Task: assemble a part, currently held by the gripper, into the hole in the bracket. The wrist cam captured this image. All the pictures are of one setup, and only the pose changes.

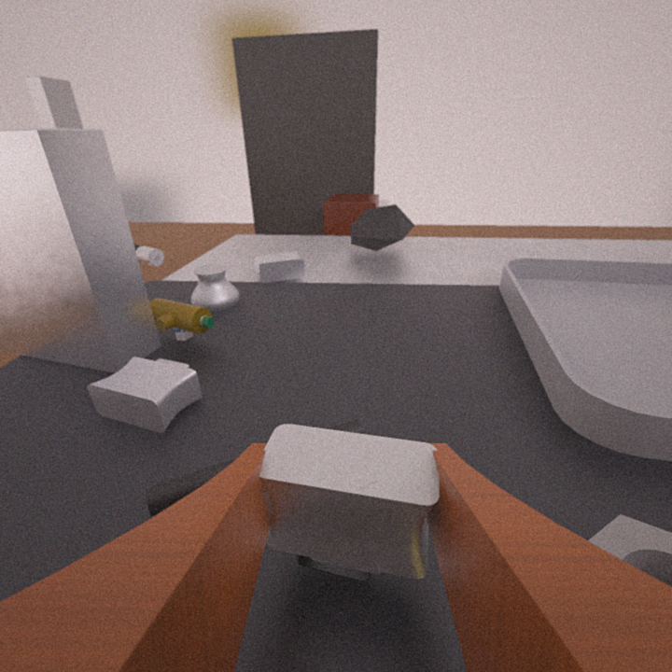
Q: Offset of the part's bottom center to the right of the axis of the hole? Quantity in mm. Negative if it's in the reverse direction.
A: 3

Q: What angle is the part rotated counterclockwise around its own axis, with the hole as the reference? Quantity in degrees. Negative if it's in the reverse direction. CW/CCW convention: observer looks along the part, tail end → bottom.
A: 2.6

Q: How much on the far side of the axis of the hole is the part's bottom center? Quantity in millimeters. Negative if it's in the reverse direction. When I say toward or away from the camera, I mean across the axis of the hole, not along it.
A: -4

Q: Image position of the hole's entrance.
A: [337, 549]

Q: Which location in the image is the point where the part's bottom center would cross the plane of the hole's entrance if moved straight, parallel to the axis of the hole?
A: [348, 566]

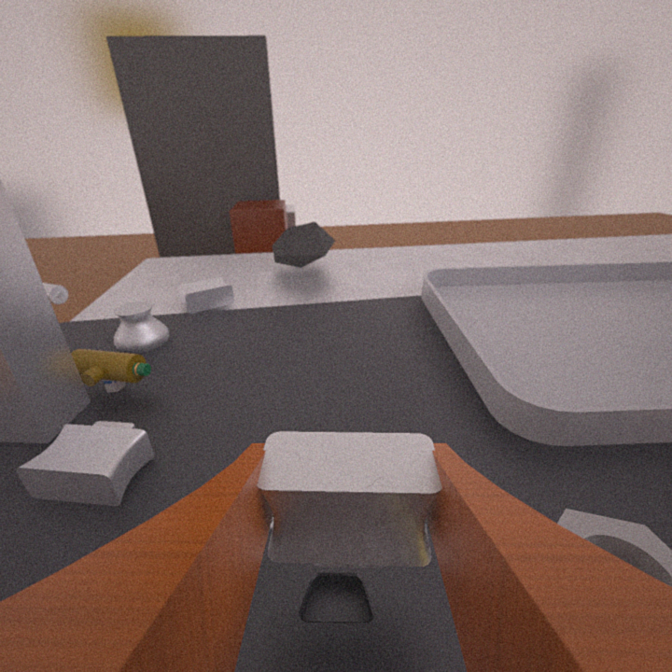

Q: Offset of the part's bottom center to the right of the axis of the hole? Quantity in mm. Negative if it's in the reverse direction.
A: 3

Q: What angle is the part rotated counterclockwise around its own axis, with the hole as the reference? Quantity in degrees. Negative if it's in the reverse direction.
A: -1.0

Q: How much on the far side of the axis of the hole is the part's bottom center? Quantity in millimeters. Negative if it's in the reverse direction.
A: -1

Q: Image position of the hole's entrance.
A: [336, 596]

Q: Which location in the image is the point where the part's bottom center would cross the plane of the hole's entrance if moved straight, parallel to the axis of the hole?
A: [349, 598]

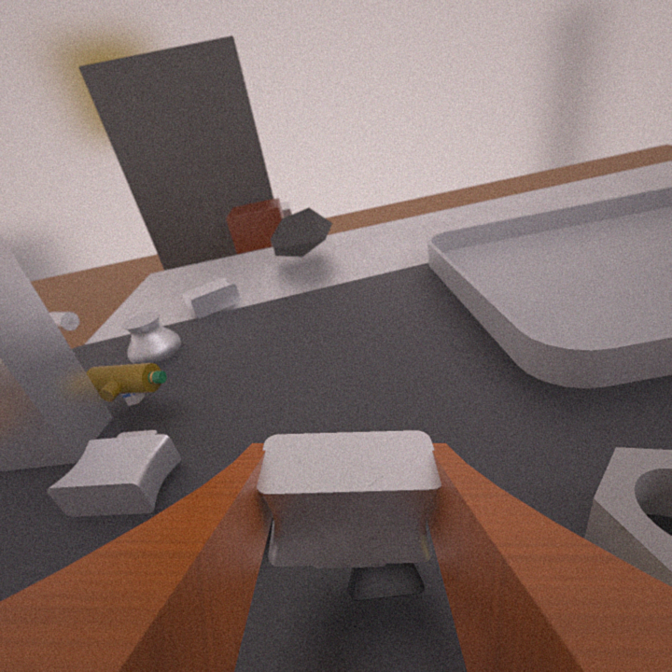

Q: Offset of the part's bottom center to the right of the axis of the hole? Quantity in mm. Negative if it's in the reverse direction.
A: -7

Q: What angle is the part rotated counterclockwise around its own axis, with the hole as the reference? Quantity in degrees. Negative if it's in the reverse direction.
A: 0.3

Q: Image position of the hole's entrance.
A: [384, 571]

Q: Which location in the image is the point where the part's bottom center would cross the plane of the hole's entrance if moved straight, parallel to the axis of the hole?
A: [357, 576]

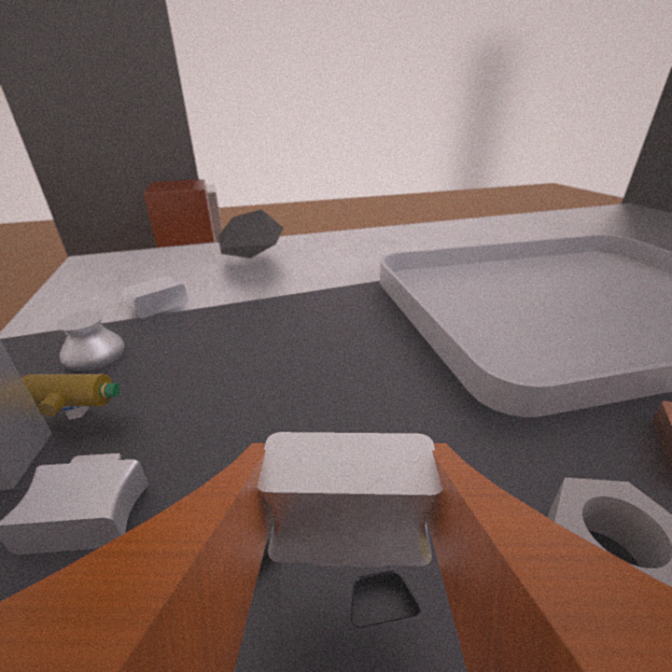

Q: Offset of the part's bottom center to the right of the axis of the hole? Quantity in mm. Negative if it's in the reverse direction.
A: -9

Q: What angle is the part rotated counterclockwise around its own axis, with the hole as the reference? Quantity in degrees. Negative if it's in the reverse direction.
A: -12.2

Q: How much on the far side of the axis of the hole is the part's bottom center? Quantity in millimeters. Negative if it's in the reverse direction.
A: -2

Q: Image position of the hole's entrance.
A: [382, 596]

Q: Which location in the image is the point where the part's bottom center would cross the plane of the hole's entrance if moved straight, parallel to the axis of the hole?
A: [348, 600]

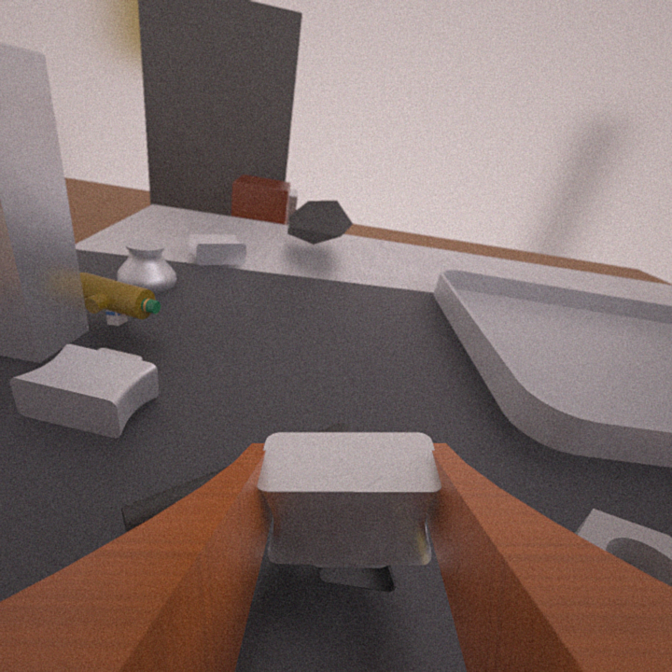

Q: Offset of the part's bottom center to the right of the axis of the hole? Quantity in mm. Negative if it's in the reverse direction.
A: -3

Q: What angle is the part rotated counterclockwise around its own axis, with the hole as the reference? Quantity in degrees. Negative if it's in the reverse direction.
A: 1.6

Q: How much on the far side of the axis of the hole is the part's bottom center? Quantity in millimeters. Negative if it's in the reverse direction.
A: -2

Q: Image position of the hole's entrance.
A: [357, 561]

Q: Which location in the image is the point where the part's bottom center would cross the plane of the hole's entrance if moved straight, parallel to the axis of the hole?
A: [343, 565]

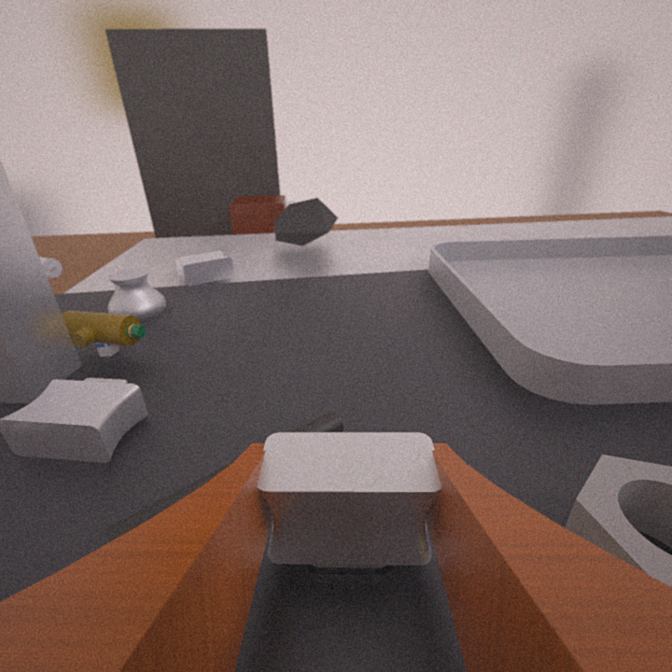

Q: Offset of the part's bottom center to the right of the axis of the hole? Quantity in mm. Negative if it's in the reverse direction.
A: 0

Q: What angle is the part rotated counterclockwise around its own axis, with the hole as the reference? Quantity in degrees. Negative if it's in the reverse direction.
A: 0.0

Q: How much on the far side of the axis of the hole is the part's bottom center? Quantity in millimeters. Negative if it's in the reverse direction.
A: 0

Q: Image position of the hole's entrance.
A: [349, 547]

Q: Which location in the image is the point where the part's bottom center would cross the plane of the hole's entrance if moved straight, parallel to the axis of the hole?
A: [349, 547]

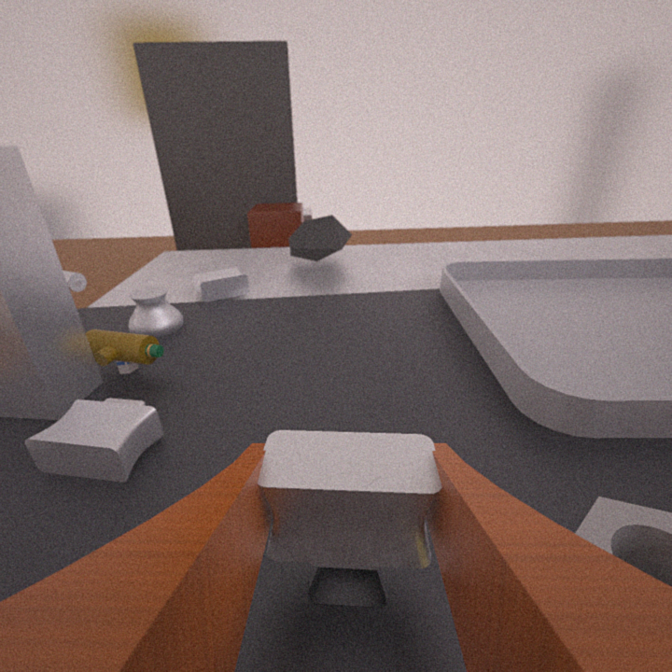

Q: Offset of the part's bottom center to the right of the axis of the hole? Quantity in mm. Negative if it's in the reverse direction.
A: 0

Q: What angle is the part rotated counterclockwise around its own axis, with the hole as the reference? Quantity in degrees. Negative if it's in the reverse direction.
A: 0.0

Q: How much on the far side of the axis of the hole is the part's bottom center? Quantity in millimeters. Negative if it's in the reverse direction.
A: 0

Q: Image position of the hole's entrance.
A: [348, 579]

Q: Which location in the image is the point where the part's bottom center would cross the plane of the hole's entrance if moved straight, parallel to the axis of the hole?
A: [349, 577]

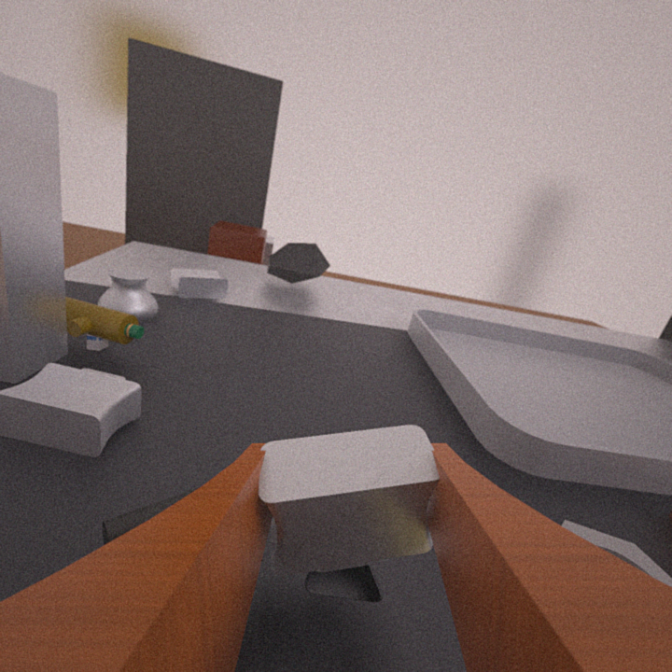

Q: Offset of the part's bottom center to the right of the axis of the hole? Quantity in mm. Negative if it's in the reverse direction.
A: -1

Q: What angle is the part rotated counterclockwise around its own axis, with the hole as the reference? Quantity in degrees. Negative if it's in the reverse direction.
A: 8.5

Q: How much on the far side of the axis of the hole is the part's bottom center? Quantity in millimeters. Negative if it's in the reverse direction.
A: -2

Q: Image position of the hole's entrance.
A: [343, 573]

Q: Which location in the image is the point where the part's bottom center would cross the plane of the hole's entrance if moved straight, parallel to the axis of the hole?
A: [339, 578]
